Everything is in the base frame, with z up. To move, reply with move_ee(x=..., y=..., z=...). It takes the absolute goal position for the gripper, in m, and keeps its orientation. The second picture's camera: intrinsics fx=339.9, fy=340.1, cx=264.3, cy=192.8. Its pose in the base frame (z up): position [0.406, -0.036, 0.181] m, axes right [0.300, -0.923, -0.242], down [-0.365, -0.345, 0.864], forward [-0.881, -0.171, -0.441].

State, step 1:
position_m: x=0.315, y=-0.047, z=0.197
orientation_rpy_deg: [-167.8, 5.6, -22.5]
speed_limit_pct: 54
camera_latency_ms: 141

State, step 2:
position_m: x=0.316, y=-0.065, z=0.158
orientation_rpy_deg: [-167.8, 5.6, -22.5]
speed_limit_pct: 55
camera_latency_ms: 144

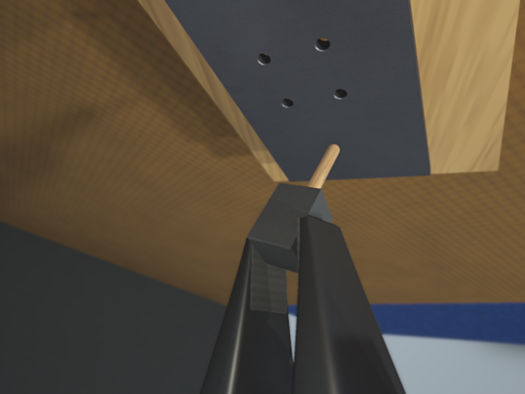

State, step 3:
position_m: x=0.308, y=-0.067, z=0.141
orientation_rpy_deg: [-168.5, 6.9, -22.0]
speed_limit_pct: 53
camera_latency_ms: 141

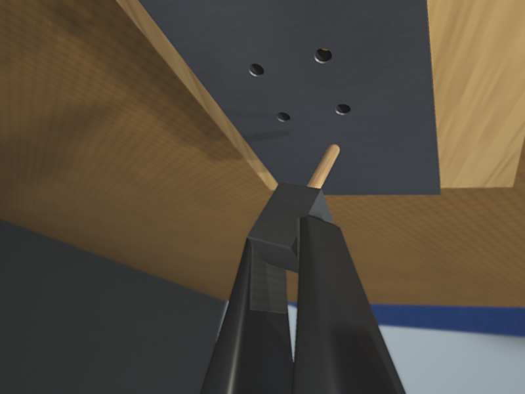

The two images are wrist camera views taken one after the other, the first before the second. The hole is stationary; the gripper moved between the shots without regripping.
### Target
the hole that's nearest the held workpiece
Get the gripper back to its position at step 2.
move_ee(x=0.316, y=-0.065, z=0.158)
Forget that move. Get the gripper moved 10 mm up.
move_ee(x=0.308, y=-0.067, z=0.151)
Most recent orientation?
[-168.5, 6.9, -22.0]
